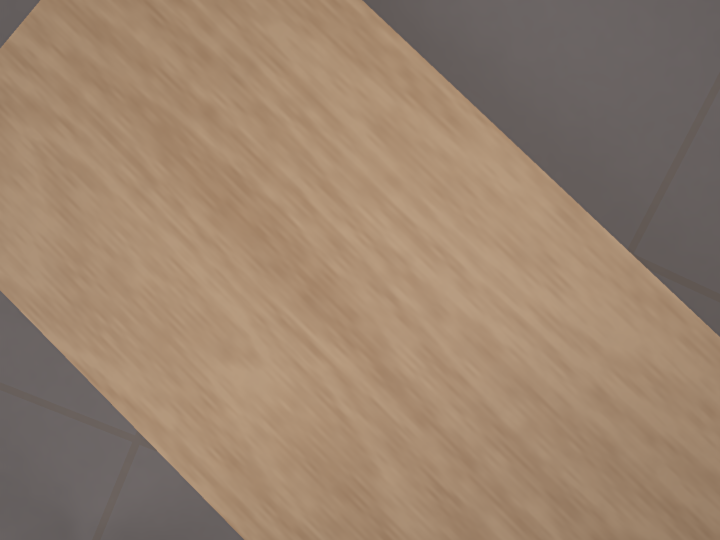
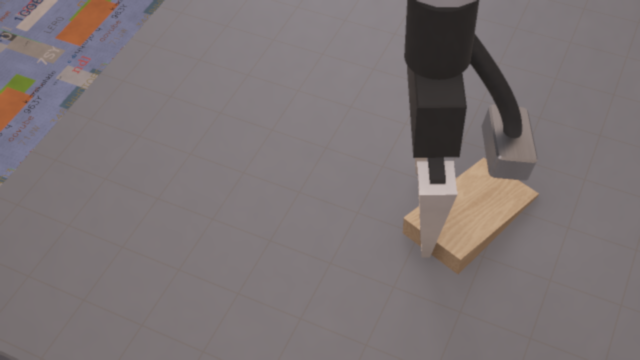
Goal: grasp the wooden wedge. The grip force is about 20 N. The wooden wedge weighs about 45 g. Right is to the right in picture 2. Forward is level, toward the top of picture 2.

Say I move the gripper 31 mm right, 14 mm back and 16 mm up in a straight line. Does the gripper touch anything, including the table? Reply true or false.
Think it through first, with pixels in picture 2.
Path of the gripper's tip: (422, 212) to (464, 213)
Height above the table: 5 mm to 21 mm
After 6 mm, a finger hits the wooden wedge at (438, 243).
Answer: true
